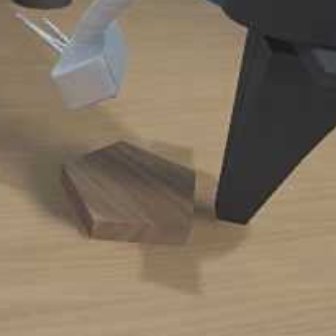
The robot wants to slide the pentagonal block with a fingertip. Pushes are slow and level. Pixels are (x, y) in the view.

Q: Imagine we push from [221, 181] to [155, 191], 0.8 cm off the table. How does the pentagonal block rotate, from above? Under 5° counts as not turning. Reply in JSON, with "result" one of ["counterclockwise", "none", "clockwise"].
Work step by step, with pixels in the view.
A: In the view, it goes mostly left.
The center of mass is at [129, 190].
The push's line passes through the center of mass.
Pushing left, through the center of mass, slides it with almost no turn.
Answer: {"result": "none"}
